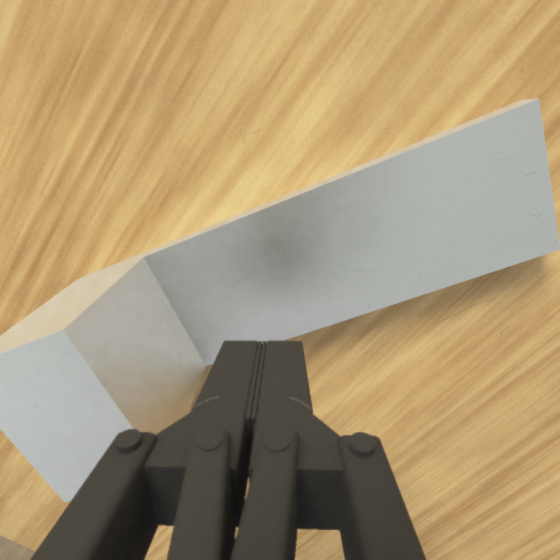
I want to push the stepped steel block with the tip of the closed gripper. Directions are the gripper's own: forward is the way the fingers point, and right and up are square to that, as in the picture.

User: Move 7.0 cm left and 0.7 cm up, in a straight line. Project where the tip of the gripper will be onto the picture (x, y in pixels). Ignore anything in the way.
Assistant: (19, 343)

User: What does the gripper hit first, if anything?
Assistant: The stepped steel block
